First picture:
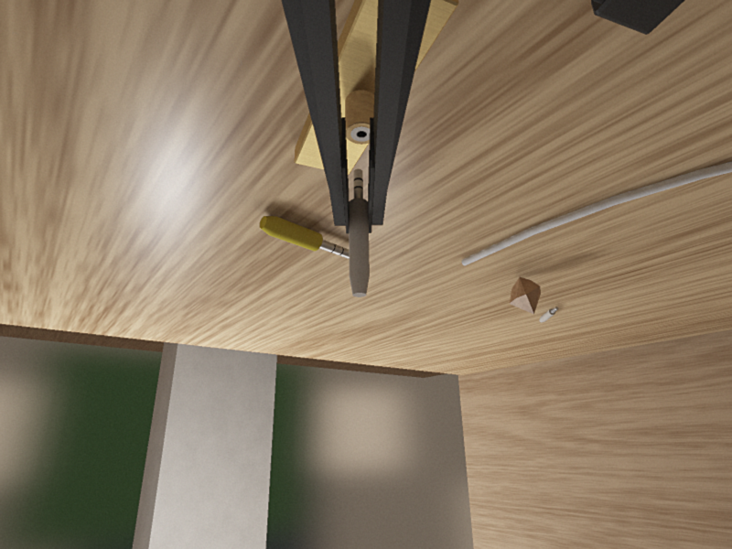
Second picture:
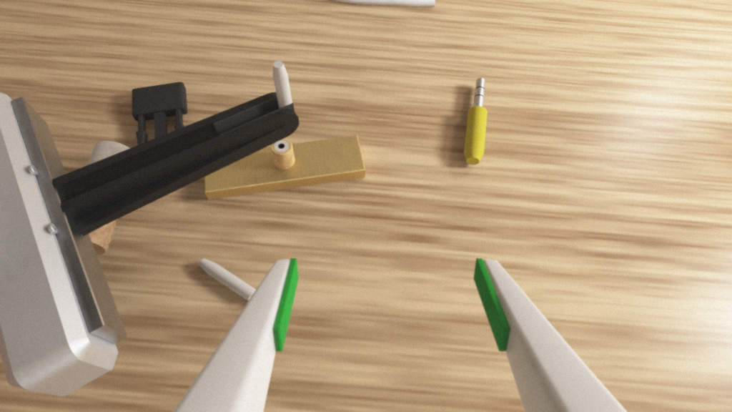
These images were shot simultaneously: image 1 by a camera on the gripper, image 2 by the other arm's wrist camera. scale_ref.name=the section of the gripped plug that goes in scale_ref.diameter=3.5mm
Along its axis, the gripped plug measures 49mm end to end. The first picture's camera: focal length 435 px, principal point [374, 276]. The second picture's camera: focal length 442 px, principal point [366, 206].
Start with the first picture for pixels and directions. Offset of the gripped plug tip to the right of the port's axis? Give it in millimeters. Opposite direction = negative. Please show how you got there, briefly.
Tip at [358, 170], port at [361, 134]
Gap along the axis ≈ 11.5 mm
Pushed straight in, it lands at [357, 145]
Its miss has a component of 3.8 px left
Scale that way ≈ 2.64 px/mm
Offset = 3.8 / 2.64 = 1.4 mm
Answer: -1.4

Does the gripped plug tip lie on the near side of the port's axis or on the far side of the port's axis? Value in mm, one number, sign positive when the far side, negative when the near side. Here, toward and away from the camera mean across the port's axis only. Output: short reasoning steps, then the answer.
The first picture: tip at [358, 170], port at [361, 134]
The second picture: tip at [290, 130], port at [281, 146]
Let g be the gap along the axis, d the offset away from the first picture's camera, and s the offset to the right in the first picture
s ≈ -1.4 mm
In the first picture it looks 13.0 mm out along the axis: 0.77 g + 0.63 d = 13.0
In the second picture it looks 6.7 mm across the axis (right is positive): 0.95 d - 0.3 s = 6.7
Solving: g = 11.5 mm, d = 6.6 mm
Answer: 6.6
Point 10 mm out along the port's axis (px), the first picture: [361, 156]
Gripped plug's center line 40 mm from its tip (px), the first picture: [359, 269]
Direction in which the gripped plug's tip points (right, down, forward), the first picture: [-0.02, -0.93, 0.36]
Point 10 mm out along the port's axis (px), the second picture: [279, 135]
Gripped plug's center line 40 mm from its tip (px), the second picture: [280, 79]
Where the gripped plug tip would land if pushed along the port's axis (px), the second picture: [292, 143]
